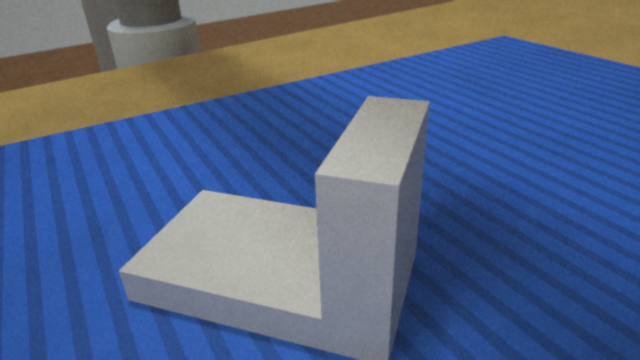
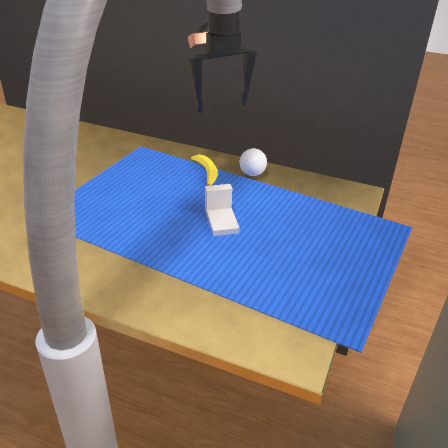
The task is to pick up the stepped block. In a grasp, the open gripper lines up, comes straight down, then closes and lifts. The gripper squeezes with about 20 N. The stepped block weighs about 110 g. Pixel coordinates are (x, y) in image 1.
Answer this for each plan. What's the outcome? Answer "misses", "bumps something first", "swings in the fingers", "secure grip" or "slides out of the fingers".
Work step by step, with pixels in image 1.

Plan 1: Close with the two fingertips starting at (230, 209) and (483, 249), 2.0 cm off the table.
Way in: clear.
The fingers overlap it by 4.2 cm from their tips.
Width at the pads: 1.9 cm
Once gripped, the pads press on it head-on.
Weight: about 110 g
Center of mass: (317, 239), 2.3 cm horizontally from the middle of where it's gripped
The pads can hold that.
Answer: secure grip
